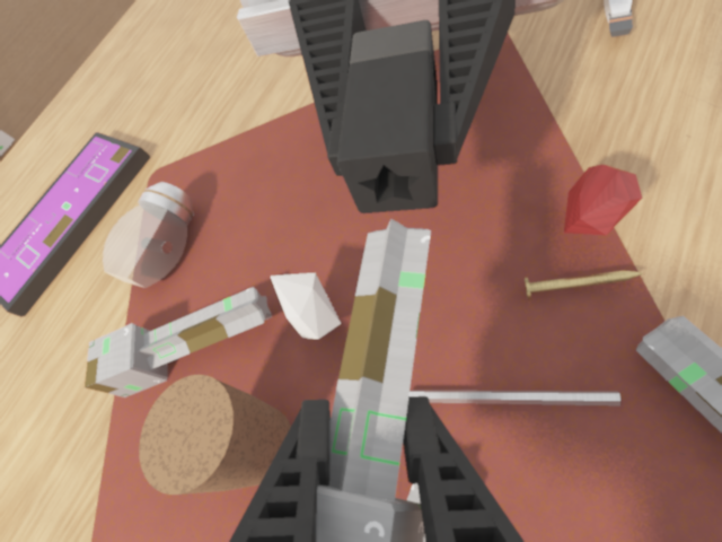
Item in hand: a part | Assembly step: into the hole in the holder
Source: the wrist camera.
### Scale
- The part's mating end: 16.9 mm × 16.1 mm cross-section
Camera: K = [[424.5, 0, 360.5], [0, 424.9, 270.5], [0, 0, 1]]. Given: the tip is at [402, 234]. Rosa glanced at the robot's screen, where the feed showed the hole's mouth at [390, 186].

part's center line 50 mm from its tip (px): [368, 436]
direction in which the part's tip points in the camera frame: [0.18, -0.90, 0.41]
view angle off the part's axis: 60°
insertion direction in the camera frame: [0.08, -0.90, 0.44]
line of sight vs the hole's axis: 53°
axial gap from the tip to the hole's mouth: 14.5 mm
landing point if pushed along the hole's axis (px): [403, 189]

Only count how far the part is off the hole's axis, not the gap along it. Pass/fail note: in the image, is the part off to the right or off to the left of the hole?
Off to the right

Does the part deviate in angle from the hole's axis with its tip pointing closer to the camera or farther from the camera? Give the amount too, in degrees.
closer, 1°

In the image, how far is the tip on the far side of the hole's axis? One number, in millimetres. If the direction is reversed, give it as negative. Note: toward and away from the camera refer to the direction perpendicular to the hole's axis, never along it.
1.3

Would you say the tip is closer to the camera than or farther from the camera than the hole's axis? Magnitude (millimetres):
farther, 1.3 mm

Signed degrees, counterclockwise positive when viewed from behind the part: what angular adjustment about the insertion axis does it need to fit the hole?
-7

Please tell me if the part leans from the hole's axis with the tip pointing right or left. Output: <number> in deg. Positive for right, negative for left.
6

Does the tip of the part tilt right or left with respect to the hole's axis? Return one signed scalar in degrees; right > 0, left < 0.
6
